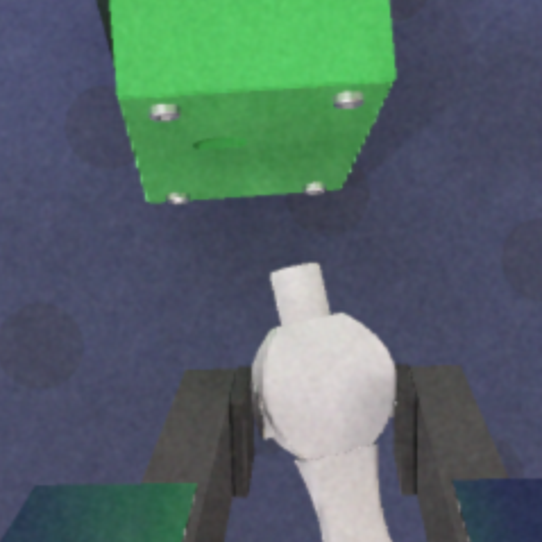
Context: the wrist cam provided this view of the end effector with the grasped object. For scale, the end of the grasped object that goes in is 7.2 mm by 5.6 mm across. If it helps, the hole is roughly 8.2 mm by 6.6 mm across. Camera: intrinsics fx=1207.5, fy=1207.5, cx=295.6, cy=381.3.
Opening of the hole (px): (220, 144)
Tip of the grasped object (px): (294, 268)
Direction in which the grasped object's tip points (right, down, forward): [-0.22, -0.98, -0.02]
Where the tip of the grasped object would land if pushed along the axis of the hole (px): (282, 135)

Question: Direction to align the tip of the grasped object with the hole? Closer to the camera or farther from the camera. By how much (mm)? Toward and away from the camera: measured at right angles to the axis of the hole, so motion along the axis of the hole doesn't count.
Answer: Farther, 1.9 mm

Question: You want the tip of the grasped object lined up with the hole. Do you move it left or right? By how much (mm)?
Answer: Left, 9.2 mm

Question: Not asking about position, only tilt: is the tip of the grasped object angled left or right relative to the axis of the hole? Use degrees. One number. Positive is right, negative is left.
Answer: -8

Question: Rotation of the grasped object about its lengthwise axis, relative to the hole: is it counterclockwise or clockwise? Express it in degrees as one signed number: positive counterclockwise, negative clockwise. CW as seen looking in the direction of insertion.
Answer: -6

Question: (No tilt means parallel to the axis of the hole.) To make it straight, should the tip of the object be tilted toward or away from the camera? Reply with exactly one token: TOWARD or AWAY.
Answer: AWAY

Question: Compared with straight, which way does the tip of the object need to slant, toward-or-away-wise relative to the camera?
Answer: Away from the camera
